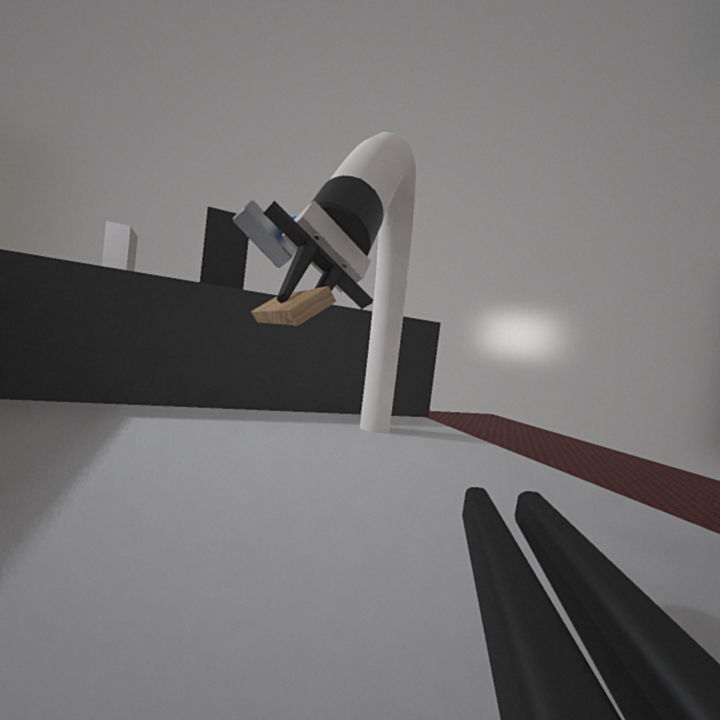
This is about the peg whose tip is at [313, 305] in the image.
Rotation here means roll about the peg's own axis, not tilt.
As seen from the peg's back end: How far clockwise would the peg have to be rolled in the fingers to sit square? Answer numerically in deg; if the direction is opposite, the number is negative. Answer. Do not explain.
20
